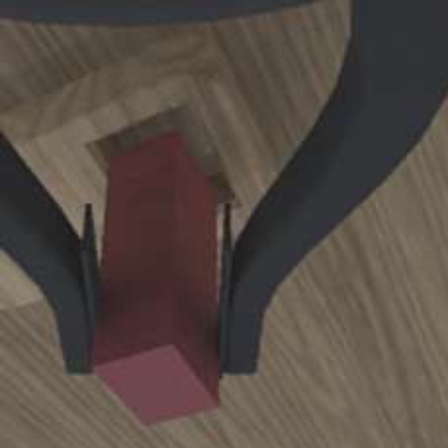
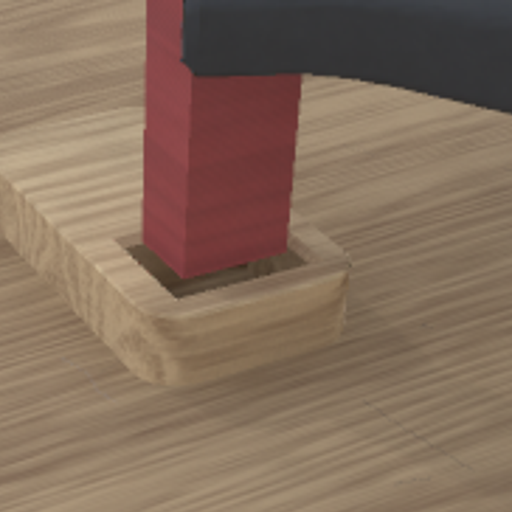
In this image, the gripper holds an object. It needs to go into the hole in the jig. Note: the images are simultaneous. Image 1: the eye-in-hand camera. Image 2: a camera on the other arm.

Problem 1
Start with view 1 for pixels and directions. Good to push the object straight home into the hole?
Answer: Yes. It's lined up and straight, so guide it straight in.
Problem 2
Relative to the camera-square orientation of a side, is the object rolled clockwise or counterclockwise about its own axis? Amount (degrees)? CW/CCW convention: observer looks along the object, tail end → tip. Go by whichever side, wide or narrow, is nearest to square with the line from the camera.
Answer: Counterclockwise, 27°
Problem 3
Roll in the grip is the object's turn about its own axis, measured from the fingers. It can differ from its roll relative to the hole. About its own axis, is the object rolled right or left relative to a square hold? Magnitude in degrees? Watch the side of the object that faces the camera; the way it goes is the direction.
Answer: Left, 25°
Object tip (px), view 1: (164,178)
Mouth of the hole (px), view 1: (167,175)
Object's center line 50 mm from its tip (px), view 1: (158,368)
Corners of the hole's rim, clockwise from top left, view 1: (92,146), (187,106), (236,202), (150,233)
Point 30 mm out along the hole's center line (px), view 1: (164,282)
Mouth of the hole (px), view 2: (216,249)
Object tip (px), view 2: (213,246)
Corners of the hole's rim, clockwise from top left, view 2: (123,240), (251,208), (313,258), (179,293)
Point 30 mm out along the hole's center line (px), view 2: (227,74)
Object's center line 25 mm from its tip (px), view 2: (221,103)
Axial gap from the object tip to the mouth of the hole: 0.2 mm
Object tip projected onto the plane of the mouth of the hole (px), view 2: (213,247)
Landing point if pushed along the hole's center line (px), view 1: (164,177)
